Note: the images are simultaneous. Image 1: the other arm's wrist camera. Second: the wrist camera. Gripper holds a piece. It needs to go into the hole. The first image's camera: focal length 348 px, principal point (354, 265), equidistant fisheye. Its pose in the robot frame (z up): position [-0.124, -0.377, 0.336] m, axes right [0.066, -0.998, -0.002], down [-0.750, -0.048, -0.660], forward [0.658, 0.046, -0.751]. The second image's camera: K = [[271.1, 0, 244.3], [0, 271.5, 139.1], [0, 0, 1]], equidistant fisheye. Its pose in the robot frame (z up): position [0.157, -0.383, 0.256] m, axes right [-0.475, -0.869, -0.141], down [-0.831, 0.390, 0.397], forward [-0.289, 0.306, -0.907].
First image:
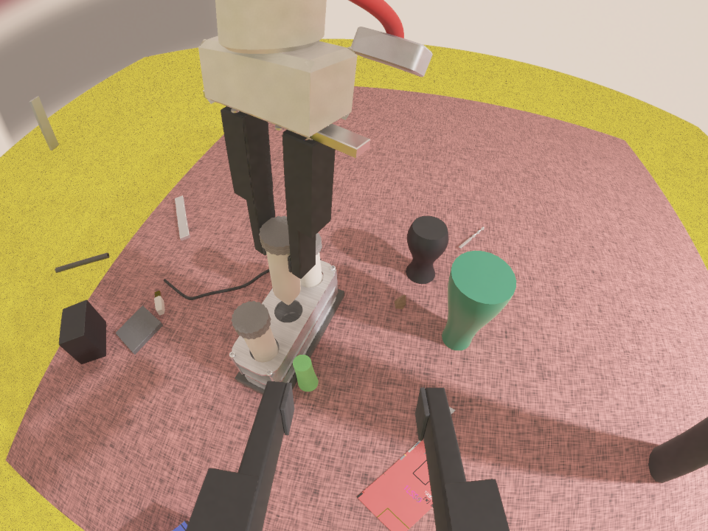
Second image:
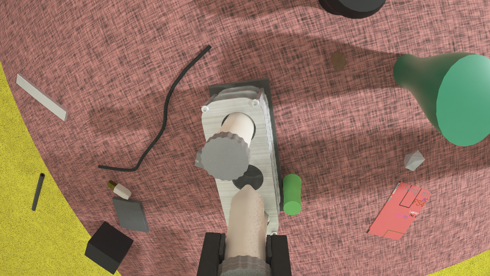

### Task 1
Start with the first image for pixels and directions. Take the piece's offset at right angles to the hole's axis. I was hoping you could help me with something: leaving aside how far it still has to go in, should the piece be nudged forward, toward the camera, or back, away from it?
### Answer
back

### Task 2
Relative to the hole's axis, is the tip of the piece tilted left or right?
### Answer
Left

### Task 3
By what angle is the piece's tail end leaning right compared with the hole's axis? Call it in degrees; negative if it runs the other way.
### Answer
+3.9

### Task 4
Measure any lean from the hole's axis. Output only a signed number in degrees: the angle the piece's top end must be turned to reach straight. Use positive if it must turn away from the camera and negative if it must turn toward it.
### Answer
5.0

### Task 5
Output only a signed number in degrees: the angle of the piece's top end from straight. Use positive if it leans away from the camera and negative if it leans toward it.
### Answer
-5.0
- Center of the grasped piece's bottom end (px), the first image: (288, 301)
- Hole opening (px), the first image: (288, 310)
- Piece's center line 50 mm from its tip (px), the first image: (284, 270)
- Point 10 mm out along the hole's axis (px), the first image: (286, 304)
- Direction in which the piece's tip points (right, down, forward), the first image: [-0.09, 0.61, 0.79]
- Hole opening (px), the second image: (247, 178)
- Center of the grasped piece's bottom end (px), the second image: (247, 187)
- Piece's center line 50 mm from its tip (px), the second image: (246, 228)
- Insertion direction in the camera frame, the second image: [0.14, -0.40, 0.91]
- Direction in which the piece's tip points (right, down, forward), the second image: [0.03, -0.40, 0.92]
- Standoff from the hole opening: 15.7 mm
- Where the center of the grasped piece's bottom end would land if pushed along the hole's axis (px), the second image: (250, 177)
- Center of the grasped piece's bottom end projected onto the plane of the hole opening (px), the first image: (290, 311)

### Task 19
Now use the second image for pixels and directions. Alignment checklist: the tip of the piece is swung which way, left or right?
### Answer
left
